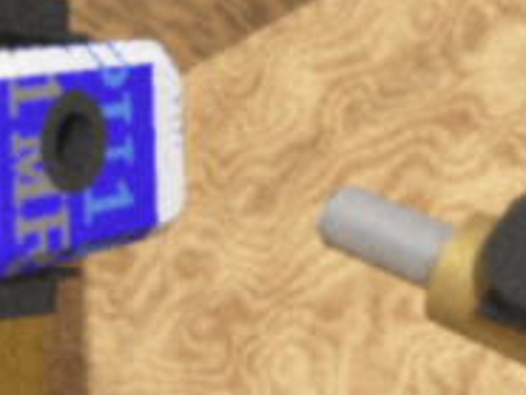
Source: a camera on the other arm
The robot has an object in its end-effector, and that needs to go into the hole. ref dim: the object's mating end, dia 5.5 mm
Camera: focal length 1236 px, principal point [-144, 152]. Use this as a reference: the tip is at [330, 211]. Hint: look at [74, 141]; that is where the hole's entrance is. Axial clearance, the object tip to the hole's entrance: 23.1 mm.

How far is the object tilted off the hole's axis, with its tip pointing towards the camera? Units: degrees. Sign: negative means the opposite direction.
3
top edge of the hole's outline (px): [76, 111]

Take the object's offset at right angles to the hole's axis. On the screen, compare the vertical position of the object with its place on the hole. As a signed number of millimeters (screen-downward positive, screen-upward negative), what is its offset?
+5 mm

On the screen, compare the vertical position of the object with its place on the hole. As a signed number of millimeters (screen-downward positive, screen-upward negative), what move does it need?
-5 mm
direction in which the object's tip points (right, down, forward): [-0.63, -0.35, 0.69]
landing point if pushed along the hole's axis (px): [106, 193]
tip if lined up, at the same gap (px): [300, 151]
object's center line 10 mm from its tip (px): [445, 261]

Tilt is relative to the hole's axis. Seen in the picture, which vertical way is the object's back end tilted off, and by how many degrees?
Down, 18°

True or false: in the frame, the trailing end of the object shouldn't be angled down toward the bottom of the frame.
True

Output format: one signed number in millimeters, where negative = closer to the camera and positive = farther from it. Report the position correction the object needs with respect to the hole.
-5
